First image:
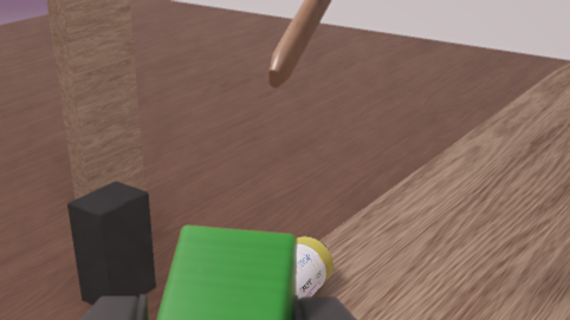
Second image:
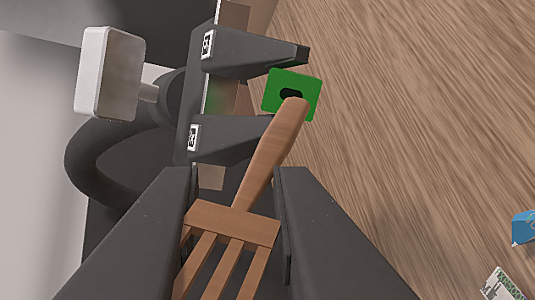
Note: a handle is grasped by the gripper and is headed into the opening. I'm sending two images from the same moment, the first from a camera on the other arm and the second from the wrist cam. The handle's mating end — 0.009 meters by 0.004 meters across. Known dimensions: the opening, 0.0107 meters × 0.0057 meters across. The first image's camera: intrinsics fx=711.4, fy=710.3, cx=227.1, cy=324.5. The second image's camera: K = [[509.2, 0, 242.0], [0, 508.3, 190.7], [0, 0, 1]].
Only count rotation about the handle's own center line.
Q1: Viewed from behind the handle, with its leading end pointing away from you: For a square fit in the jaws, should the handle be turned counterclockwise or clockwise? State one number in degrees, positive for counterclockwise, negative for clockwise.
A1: 8
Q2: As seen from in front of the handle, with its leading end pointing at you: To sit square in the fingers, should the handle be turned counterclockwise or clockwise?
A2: clockwise
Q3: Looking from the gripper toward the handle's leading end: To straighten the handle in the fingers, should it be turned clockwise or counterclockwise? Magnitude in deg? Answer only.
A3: 8° counterclockwise
